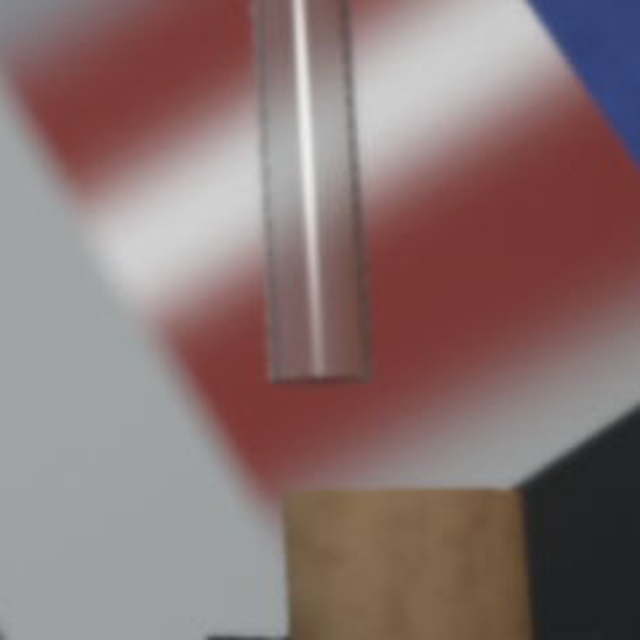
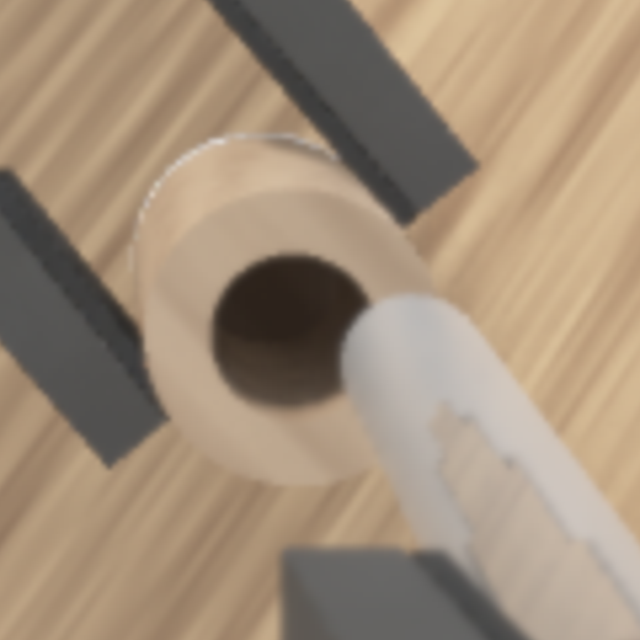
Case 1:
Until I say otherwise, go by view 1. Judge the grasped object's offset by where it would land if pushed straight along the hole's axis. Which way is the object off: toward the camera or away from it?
Away from the camera, 3 mm.
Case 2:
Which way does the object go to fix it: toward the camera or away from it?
Toward the camera, 3 mm.
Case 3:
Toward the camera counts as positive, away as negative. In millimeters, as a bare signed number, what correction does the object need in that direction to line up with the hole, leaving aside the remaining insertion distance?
3
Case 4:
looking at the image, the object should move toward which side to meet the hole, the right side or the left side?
the right side
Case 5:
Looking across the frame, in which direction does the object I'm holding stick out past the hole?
To the left.
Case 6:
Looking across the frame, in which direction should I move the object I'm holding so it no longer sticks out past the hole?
To the right.
